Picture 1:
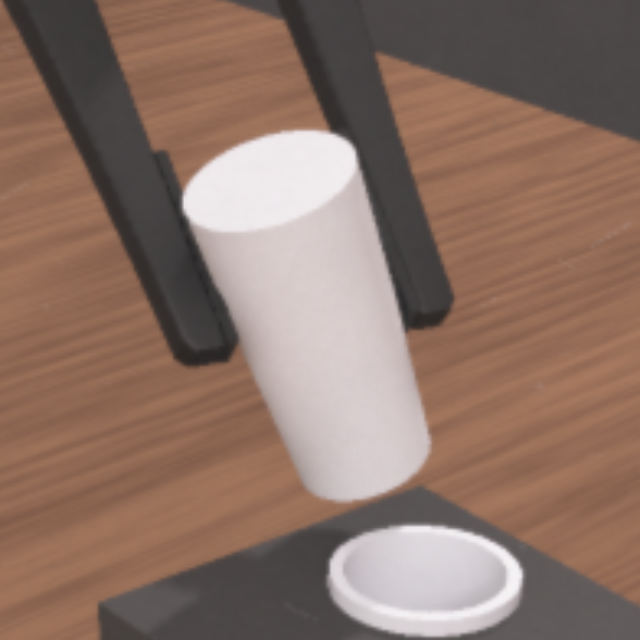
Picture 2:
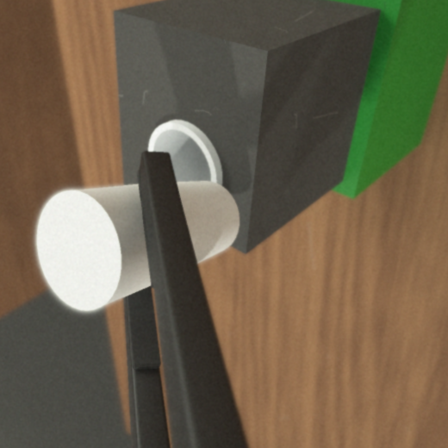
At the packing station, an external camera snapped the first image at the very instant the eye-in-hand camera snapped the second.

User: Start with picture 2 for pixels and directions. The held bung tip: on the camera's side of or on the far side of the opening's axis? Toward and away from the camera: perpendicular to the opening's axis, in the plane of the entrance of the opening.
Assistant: Camera's side
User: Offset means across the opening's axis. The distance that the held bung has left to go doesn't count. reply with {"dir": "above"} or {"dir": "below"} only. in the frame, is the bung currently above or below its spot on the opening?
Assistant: {"dir": "below"}
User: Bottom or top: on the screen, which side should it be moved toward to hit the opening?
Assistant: top
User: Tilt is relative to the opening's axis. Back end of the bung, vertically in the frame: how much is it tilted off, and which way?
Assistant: 11°, up
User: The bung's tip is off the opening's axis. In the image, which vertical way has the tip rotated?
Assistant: Down
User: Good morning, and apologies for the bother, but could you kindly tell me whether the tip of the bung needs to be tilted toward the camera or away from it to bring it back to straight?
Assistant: Toward
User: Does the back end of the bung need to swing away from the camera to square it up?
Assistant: Yes
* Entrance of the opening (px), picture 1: (425, 571)
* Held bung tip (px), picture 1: (364, 457)
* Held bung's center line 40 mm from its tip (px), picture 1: (275, 196)
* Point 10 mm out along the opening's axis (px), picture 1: (429, 502)
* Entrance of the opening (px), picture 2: (180, 167)
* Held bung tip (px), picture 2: (207, 217)
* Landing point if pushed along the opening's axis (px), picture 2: (229, 203)
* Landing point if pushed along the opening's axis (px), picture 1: (363, 513)
